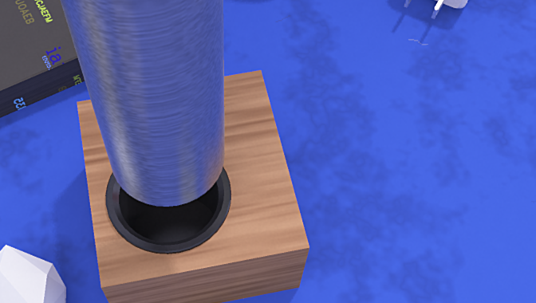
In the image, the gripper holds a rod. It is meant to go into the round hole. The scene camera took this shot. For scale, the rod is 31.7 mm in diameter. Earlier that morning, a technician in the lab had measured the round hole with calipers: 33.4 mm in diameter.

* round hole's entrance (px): [168, 193]
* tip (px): [167, 154]
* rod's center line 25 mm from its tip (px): [160, 105]
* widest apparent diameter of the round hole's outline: 101 px
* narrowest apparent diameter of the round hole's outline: 89 px
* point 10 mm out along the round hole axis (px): [165, 179]
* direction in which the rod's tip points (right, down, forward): [0.01, 0.45, 0.89]
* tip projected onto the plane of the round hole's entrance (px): [177, 213]
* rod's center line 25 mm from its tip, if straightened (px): [159, 105]

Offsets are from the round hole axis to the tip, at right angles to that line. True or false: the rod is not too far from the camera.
True

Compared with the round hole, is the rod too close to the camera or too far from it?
Too close
